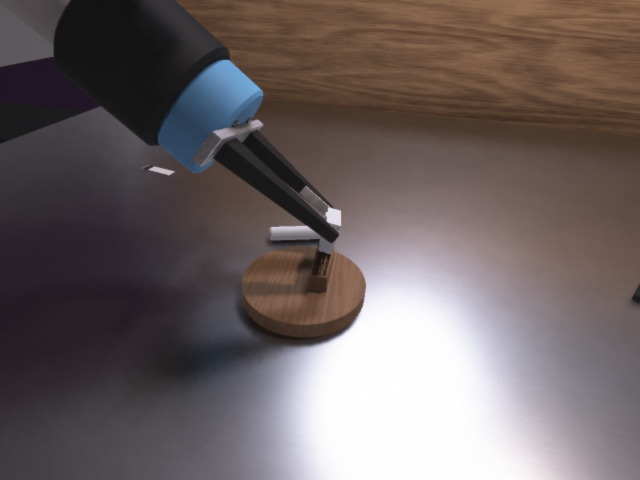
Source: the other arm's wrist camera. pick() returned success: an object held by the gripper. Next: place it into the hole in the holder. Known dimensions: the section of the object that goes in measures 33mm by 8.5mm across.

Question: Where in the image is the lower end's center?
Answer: [325, 243]

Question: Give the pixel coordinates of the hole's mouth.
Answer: [322, 259]

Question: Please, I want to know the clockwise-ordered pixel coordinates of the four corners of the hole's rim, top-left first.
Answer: [319, 245], [332, 246], [325, 276], [310, 274]

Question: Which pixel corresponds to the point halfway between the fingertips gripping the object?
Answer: [336, 227]

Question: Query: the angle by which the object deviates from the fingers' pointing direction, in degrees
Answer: 64 deg

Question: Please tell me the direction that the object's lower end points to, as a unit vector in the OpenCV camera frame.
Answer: [-0.28, 0.90, 0.34]

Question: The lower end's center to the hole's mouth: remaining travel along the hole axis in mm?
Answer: 9.2 mm

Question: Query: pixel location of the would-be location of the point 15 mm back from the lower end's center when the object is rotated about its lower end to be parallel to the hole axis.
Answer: [326, 223]

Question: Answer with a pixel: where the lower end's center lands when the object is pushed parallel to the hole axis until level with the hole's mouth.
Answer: [324, 254]

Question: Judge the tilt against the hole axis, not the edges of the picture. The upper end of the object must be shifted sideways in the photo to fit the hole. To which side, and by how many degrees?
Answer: Left, 13°

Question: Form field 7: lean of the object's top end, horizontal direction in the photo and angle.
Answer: Right, 13°

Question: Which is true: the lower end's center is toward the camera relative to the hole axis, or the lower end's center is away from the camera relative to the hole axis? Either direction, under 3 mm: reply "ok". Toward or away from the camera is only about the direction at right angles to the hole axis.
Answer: Away

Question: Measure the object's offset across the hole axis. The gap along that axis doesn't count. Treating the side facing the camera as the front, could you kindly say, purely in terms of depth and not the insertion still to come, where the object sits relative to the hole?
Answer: Behind it

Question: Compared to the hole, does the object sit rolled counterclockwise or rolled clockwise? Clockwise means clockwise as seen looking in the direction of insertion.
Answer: Counterclockwise

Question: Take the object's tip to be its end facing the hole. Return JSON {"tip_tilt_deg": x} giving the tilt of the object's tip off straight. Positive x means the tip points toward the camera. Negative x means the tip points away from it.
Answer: {"tip_tilt_deg": 13}

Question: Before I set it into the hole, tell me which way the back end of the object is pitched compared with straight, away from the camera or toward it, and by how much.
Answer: Away from the camera by 13°

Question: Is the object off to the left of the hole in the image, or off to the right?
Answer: It's off to the right.

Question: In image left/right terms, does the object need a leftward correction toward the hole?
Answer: Yes
